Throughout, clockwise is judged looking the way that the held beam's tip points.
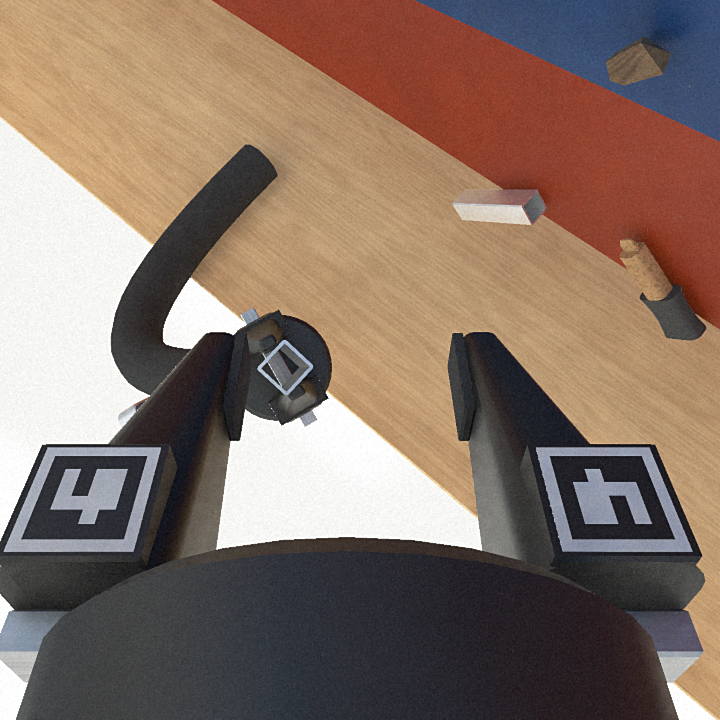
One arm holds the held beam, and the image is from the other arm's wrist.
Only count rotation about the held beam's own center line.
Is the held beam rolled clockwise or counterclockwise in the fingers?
Clockwise
